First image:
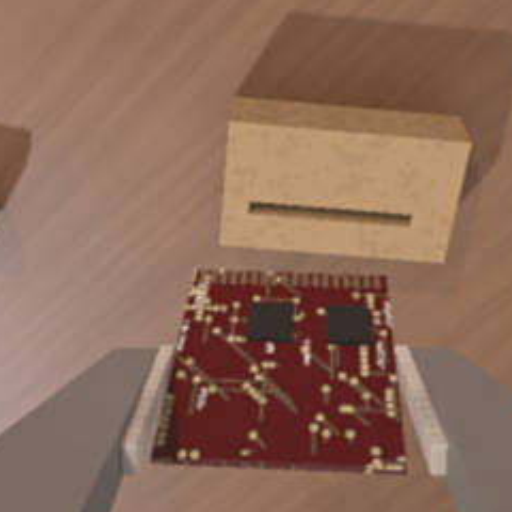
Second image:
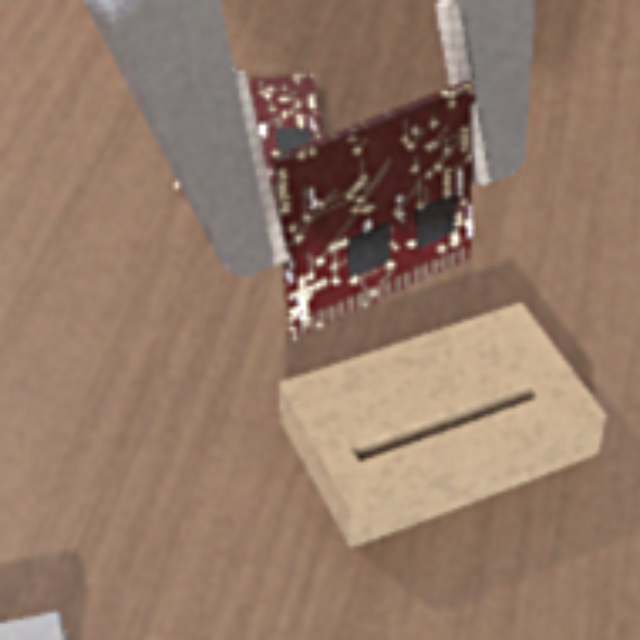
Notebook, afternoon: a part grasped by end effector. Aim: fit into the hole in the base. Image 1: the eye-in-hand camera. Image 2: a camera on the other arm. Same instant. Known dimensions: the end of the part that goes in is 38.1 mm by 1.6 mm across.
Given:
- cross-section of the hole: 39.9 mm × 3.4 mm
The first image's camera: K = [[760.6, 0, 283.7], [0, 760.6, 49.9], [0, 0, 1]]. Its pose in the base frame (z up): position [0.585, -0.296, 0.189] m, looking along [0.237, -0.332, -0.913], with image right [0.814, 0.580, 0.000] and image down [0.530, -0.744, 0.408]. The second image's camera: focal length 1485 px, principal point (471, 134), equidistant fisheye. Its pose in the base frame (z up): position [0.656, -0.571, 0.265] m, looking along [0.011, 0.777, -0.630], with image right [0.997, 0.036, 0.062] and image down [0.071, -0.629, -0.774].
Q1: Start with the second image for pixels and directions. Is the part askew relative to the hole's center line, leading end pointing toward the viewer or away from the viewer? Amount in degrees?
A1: 1° away
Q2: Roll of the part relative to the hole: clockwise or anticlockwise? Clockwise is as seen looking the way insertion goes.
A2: Anticlockwise
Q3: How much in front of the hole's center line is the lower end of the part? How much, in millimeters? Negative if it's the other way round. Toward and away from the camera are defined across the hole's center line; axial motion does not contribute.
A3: -2
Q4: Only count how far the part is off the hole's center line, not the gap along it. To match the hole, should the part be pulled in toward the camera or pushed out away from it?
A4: Pulled in
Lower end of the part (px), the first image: (290, 274)
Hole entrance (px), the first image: (331, 214)
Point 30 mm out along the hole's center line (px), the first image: (339, 301)
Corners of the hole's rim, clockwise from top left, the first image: (250, 201), (413, 215), (410, 226), (248, 213)
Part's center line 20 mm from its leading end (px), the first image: (285, 351)
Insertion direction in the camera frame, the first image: [0.00, -0.41, 0.91]
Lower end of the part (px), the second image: (381, 295)
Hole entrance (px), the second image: (447, 422)
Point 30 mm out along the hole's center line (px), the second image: (455, 318)
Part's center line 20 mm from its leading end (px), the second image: (378, 217)
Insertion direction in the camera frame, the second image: [-0.06, 0.77, 0.63]
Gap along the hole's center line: 33 mm
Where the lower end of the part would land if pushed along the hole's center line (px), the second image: (378, 410)
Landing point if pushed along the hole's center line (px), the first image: (289, 181)
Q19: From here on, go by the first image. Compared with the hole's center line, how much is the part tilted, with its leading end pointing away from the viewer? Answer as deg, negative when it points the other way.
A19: 1
